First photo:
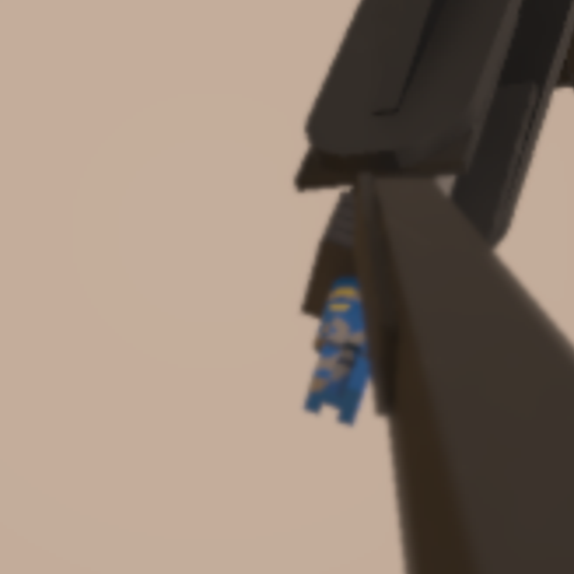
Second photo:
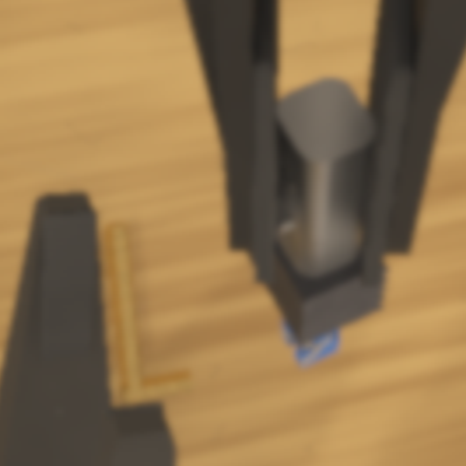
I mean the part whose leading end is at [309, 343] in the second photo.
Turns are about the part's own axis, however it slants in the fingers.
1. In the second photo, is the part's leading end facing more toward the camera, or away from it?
Away

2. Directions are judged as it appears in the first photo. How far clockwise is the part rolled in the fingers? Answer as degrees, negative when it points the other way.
29
